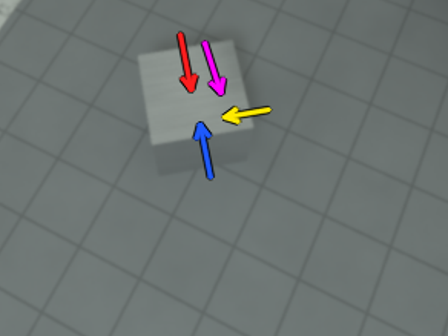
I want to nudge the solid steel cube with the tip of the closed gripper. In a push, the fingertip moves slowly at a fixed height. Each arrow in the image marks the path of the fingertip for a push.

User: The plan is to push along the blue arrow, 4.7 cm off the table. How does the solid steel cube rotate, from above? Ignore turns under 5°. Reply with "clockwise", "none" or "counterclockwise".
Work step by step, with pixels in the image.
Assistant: The push goes from [210, 176] to [200, 124].
In the image, it goes mostly up.
The center of mass is at [194, 110]. Projected to the push's height, it's at [194, 95].
The push's line passes through the center of mass.
Pushing up, through the center of mass, slides it with almost no turn.
Answer: none
